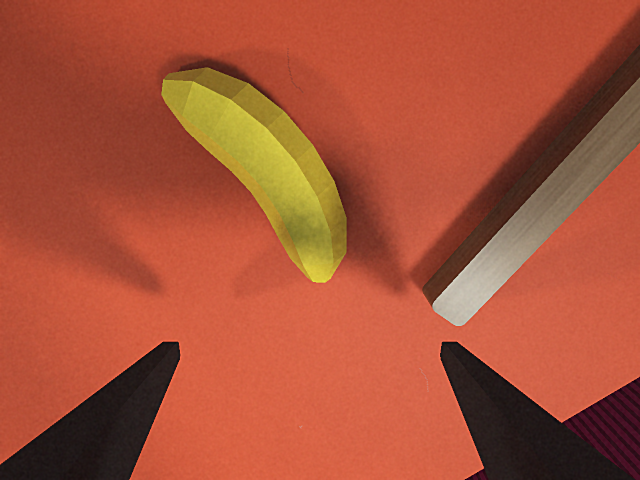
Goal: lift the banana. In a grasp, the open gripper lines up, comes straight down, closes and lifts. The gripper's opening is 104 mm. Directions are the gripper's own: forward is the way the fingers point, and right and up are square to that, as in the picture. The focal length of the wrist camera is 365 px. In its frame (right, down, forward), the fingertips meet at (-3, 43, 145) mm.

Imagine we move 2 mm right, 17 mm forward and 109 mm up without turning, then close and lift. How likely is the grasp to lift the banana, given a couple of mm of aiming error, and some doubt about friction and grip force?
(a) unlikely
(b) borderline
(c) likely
a

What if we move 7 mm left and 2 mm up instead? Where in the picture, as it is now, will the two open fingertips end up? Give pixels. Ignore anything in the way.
(160, 344) and (423, 344)
